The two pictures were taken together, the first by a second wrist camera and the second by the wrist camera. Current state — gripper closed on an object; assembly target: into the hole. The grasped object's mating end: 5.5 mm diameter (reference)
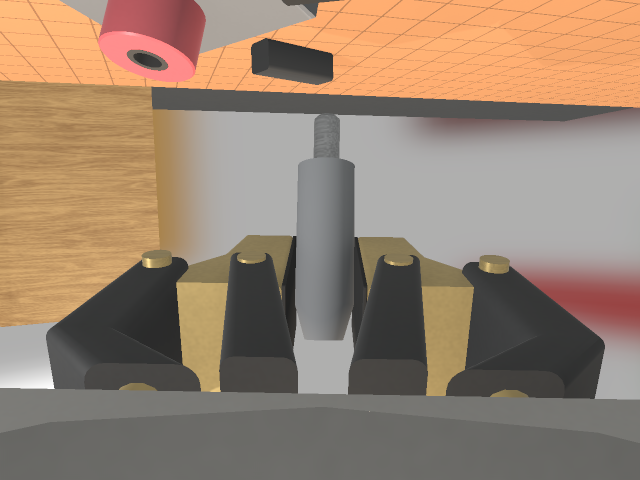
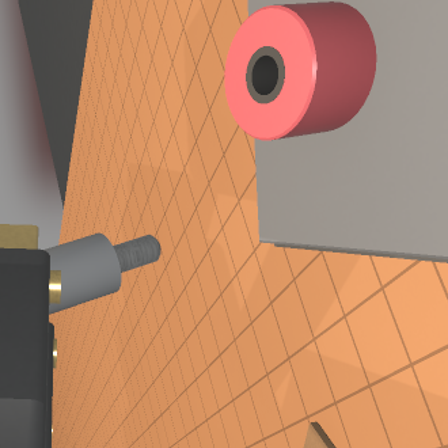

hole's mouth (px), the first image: (147, 60)
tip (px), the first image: (327, 116)
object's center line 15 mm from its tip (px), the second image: (87, 268)
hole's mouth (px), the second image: (264, 75)
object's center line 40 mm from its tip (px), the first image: (324, 305)
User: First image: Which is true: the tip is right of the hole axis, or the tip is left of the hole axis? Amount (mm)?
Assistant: right, 38.5 mm
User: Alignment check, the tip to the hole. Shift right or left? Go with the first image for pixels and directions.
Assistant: left
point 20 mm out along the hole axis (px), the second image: (154, 87)
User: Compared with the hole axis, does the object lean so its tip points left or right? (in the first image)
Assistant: left
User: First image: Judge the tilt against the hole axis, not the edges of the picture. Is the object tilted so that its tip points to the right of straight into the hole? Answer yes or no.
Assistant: no
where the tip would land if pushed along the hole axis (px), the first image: (330, 98)
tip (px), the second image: (155, 246)
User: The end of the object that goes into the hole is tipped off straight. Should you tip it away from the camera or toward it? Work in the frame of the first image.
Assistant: toward
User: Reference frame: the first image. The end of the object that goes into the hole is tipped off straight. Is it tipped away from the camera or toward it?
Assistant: away
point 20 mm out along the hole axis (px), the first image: (126, 151)
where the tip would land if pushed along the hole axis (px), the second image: (173, 243)
